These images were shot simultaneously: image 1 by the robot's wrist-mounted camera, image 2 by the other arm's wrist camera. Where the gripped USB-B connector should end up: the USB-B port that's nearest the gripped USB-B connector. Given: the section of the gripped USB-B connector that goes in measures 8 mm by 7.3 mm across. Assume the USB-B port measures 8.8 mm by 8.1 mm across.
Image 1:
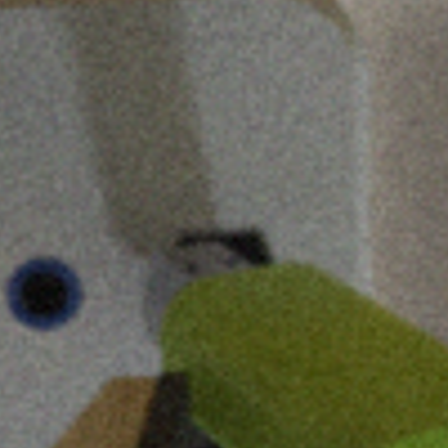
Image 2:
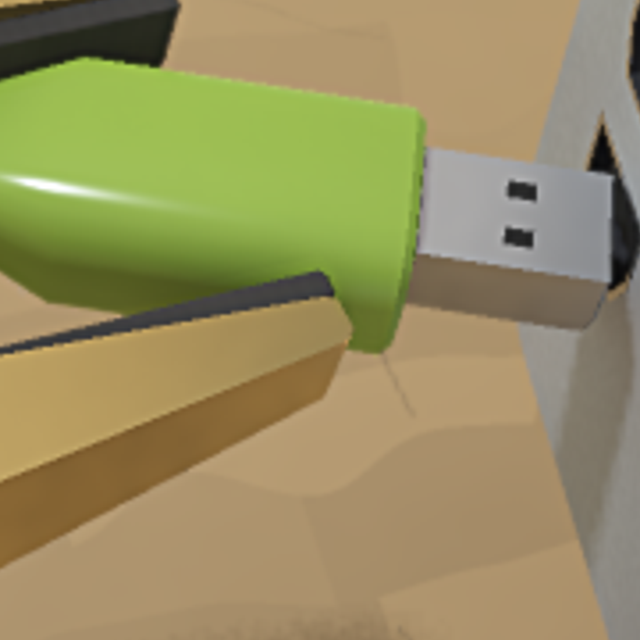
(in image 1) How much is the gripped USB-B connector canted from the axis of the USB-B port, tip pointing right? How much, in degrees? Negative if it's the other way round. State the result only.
-16
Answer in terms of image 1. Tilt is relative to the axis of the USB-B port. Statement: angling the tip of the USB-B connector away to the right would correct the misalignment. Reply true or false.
true
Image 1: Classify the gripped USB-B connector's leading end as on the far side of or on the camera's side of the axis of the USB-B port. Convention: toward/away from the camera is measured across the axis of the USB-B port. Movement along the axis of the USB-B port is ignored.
camera's side
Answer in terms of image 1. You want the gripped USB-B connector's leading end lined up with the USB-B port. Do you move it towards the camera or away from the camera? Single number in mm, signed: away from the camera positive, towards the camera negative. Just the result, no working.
+1
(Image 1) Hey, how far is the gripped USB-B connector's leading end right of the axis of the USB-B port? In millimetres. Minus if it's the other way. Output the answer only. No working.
-3
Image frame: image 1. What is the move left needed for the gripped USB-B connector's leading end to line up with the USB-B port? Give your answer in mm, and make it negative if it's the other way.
-3
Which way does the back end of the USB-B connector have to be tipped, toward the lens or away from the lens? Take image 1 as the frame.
Toward the lens
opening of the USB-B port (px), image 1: (222, 280)
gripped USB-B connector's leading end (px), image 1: (186, 286)
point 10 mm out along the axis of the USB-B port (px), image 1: (237, 318)
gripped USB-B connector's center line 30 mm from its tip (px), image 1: (364, 422)
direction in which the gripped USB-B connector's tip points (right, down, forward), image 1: [-0.51, -0.32, 0.80]
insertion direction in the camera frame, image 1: [-0.22, -0.32, 0.92]
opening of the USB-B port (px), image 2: (609, 216)
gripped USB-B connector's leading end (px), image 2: (600, 262)
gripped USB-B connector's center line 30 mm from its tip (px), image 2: (119, 188)
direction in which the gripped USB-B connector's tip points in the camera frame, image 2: [0.99, 0.16, -0.07]
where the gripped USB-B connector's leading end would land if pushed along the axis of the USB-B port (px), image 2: (622, 259)
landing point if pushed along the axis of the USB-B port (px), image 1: (184, 281)
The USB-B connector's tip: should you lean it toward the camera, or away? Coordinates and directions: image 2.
away
